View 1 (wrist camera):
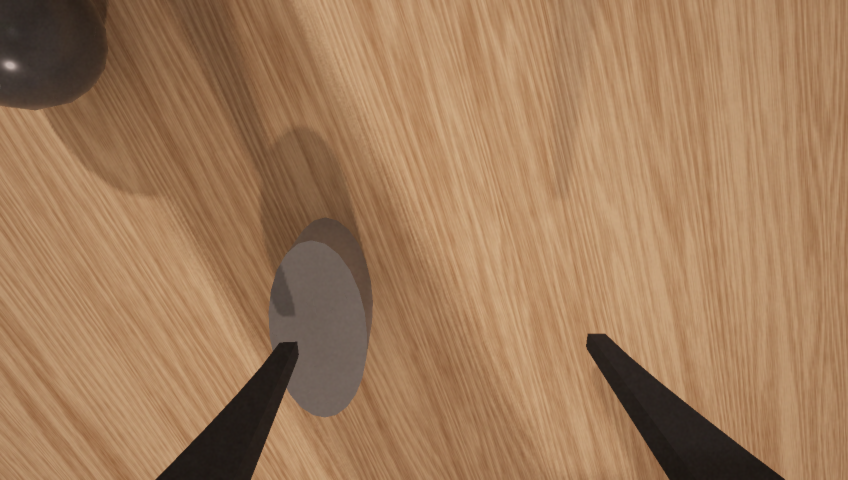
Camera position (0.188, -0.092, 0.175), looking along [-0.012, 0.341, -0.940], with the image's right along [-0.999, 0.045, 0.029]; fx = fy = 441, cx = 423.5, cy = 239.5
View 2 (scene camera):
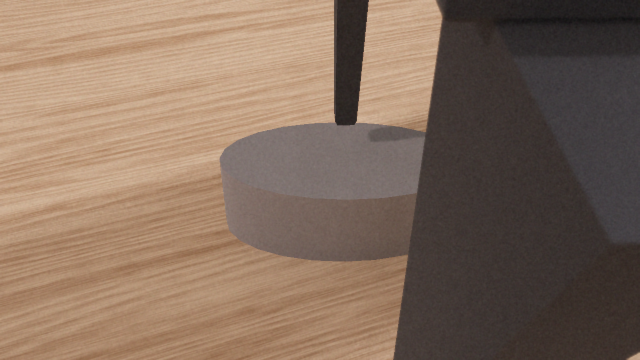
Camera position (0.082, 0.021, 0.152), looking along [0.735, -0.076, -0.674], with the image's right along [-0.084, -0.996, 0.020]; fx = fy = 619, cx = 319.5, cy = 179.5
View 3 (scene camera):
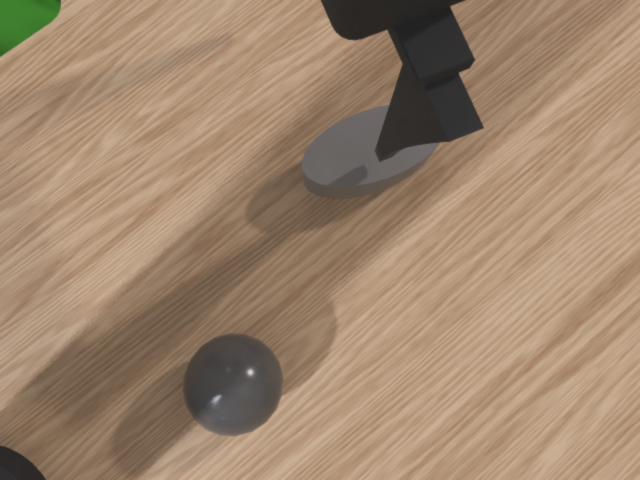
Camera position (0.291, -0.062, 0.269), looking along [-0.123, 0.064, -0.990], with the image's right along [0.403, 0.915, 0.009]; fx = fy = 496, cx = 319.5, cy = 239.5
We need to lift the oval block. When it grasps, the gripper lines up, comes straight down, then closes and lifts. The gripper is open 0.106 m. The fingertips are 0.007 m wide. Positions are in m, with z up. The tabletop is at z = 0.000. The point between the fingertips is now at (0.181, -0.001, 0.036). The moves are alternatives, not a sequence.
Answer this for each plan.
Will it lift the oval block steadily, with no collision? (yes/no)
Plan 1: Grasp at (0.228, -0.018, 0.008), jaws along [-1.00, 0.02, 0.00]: yes
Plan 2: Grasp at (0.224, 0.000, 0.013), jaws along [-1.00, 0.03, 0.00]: yes
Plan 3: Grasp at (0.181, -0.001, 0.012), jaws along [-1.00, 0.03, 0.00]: no
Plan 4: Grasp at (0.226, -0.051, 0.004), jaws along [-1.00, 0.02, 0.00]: no
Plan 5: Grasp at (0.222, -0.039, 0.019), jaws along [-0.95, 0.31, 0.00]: no
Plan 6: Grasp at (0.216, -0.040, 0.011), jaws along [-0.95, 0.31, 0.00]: no
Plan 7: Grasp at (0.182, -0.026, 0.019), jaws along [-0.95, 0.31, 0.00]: no
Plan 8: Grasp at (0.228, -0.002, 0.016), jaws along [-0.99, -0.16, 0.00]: yes
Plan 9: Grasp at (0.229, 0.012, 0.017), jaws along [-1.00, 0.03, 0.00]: yes
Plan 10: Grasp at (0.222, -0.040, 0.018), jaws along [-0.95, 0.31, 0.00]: no
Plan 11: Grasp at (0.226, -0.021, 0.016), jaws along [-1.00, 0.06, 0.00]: yes
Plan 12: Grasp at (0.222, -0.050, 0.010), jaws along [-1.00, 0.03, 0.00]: no
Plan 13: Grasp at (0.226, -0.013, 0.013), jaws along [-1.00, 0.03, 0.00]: yes
